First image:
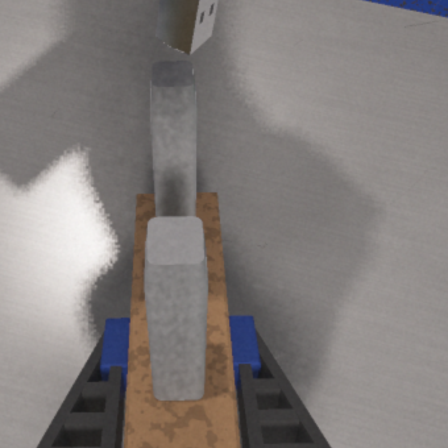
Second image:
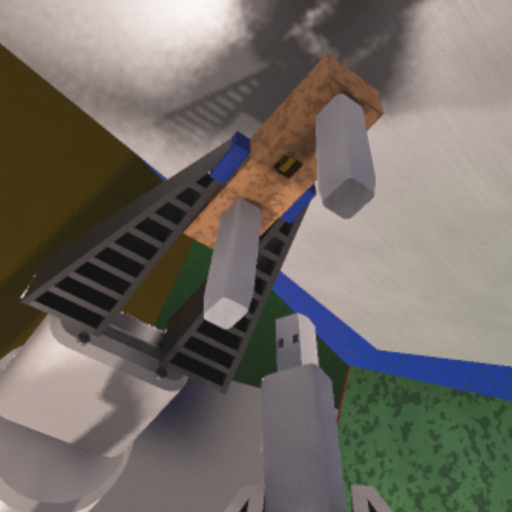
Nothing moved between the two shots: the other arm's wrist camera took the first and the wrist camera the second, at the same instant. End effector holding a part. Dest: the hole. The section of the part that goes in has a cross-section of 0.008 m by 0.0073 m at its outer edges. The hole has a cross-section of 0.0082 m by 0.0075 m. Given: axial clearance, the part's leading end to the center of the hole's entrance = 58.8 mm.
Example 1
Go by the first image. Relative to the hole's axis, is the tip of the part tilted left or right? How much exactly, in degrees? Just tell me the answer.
9° left

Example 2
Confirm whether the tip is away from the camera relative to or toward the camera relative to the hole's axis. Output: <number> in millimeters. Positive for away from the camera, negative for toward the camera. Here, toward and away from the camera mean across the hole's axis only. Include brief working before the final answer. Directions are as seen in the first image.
The first image: tip at (181, 38), hole at (176, 283)
The second image: tip at (292, 322), hole at (287, 166)
Let g be the gap along the axis, d the offset away from the first image's camera, and s the offset to the right in the first image
s ≈ 1.8 mm
In the first image it looks 41.7 mm out along the axis: 0.68 g + 0.74 d - 0.01 s = 41.7
In the second image it looks 35.4 mm out along the axis: 0.62 g - 0.64 d + 0.46 s = 35.4
Solving: g = 58.5 mm, d = 2.6 mm
Answer: 2.6

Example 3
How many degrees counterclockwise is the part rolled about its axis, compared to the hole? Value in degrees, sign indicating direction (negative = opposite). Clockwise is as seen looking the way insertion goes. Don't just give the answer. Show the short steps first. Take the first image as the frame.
Across its tip, its midline runs from (163, 30) to (200, 46)
Matched to the hole, that would run from (160, 35) to (203, 41)
So it's rolled about 29° clockwise
Answer: -29

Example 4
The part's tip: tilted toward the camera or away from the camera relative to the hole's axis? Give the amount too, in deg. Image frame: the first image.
4° away
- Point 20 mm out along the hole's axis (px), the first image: (175, 221)
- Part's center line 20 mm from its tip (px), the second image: (299, 422)
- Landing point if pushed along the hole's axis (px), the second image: (296, 163)
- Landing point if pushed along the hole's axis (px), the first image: (184, 274)

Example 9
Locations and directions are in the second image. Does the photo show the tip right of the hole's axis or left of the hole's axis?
Right

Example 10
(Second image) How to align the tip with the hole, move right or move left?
Left
